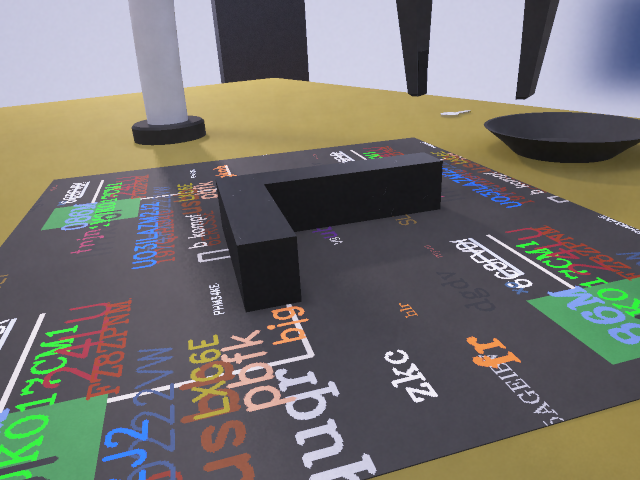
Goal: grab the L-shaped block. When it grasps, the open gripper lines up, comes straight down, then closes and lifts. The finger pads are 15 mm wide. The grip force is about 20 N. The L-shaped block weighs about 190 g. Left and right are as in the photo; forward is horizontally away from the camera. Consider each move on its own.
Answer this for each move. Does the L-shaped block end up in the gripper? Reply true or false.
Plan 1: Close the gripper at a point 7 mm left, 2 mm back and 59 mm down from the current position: false
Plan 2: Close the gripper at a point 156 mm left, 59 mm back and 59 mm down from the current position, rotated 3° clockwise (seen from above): false
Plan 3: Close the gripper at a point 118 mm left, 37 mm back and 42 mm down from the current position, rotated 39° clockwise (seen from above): true
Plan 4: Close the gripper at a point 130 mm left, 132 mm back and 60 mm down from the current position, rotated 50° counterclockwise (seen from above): true
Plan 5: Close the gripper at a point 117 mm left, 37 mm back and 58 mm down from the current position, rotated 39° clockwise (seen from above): true
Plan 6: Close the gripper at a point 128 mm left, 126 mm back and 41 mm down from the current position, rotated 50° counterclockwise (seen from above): true
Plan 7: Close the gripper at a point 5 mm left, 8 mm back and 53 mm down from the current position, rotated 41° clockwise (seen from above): false
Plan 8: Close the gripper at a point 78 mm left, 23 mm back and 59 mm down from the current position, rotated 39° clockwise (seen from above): true
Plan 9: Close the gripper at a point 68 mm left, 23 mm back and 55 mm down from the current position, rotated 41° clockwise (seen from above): true
